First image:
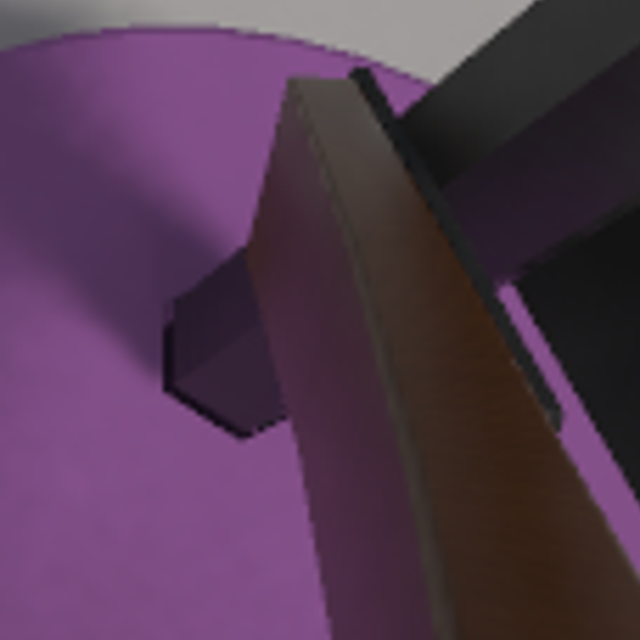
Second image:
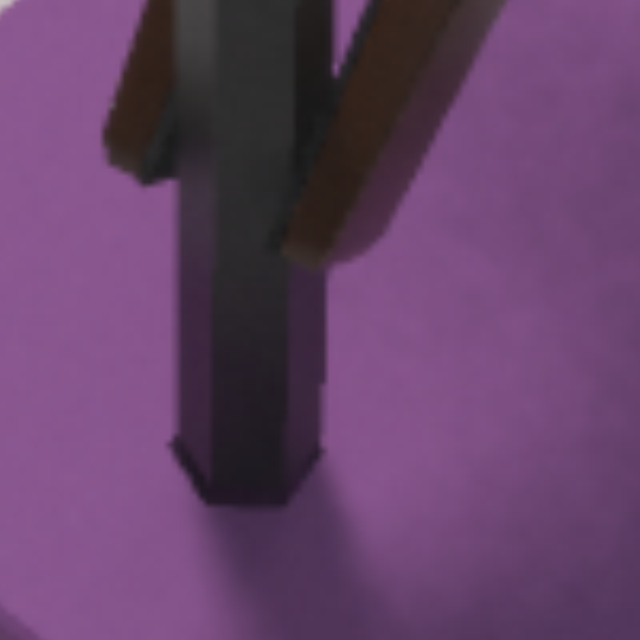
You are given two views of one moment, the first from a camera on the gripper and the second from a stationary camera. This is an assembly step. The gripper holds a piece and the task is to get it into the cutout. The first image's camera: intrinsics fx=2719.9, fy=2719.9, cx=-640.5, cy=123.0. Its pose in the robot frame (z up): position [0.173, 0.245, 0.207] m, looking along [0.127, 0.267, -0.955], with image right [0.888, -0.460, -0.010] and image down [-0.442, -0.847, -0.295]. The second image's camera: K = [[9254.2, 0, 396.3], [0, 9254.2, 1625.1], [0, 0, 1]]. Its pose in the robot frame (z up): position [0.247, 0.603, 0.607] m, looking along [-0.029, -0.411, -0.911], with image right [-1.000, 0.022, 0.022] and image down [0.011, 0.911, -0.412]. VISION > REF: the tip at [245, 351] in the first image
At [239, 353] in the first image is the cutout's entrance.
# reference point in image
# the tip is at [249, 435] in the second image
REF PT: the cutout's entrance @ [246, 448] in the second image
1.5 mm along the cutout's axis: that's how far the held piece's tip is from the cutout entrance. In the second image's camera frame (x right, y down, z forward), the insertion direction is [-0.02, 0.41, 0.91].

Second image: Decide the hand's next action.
It's lined up and straight, so guide it straight in.
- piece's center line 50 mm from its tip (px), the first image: [576, 115]
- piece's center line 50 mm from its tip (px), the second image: [255, 38]
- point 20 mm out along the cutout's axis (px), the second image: [248, 296]
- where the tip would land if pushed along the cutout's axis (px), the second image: [249, 446]
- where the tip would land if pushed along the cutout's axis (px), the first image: [238, 356]
